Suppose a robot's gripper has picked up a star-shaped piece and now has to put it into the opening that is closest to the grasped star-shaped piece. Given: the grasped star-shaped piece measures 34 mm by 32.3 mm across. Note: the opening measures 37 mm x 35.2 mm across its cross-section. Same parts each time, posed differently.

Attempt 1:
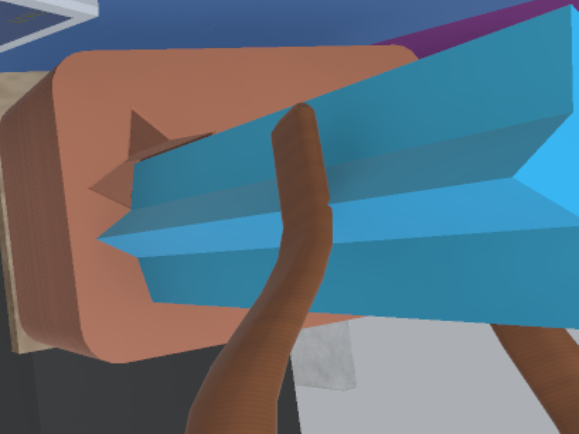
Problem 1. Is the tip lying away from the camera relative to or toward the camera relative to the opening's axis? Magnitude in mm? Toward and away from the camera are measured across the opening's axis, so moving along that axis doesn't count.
toward, 3 mm
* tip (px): (163, 230)
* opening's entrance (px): (164, 180)
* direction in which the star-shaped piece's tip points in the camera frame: [-0.38, 0.10, 0.92]

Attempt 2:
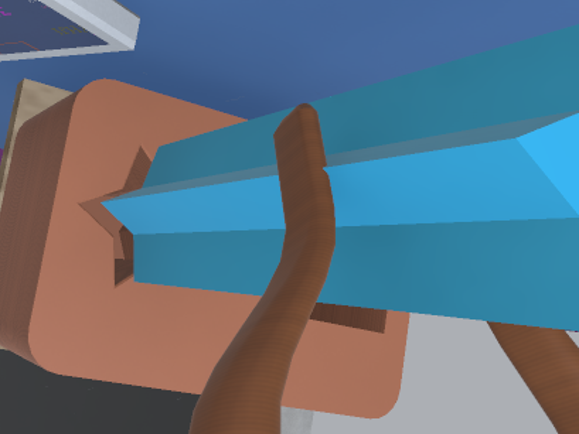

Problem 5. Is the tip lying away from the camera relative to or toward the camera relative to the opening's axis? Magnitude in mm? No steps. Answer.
0 mm
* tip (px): (166, 218)
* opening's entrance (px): (149, 219)
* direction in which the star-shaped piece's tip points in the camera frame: [-0.38, 0.06, 0.92]

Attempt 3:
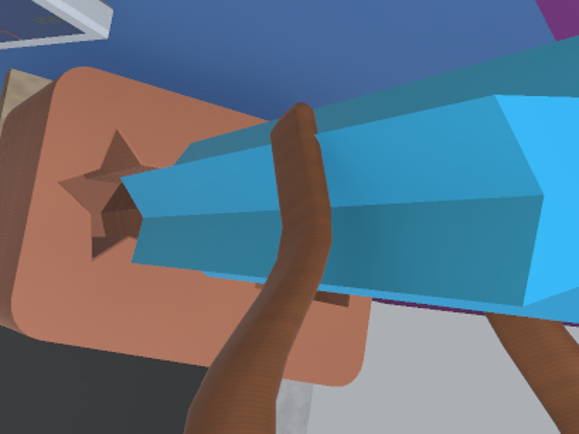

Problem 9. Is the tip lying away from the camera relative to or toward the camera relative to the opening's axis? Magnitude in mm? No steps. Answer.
away, 4 mm
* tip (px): (179, 212)
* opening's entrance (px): (125, 197)
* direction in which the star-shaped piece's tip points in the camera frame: [-0.32, 0.05, 0.94]

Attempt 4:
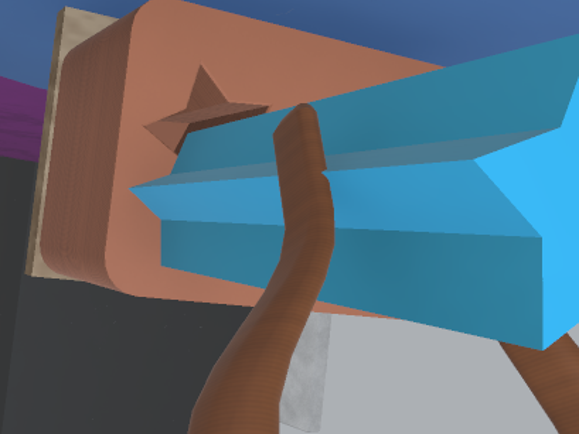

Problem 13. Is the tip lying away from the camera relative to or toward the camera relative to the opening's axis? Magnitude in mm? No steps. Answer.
toward, 8 mm
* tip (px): (194, 203)
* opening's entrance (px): (214, 138)
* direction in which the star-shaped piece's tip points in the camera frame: [-0.29, 0.01, 0.96]

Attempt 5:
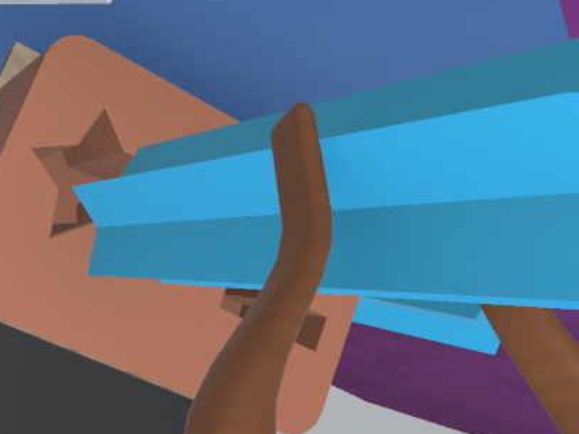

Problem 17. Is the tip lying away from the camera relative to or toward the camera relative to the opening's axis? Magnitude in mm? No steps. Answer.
away, 1 mm
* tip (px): (132, 219)
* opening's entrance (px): (99, 180)
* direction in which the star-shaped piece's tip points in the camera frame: [-0.48, 0.07, 0.87]

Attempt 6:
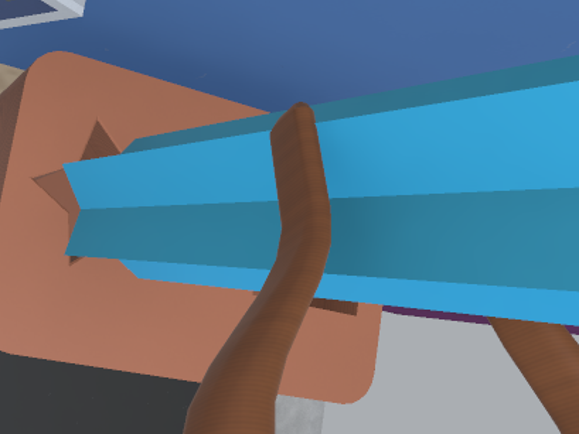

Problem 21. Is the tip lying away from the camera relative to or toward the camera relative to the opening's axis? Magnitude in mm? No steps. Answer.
toward, 2 mm
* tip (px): (117, 208)
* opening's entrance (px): (106, 195)
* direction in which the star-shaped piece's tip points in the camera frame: [-0.52, 0.04, 0.85]

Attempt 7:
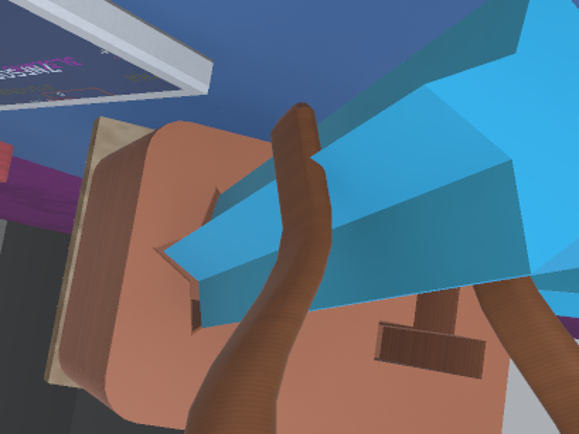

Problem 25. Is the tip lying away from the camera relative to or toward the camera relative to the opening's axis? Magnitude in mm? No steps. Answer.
0 mm
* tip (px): (231, 264)
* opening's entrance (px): (227, 263)
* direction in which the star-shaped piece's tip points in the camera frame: [-0.18, 0.21, 0.96]

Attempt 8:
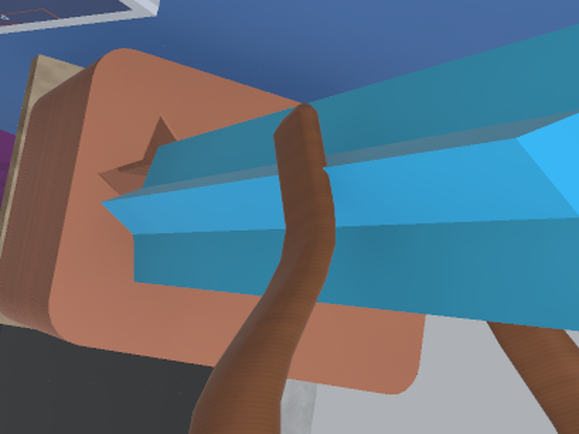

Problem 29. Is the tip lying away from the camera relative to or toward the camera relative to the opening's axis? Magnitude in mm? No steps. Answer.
toward, 5 mm
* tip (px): (166, 218)
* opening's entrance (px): (169, 190)
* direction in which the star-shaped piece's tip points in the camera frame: [-0.38, 0.06, 0.92]
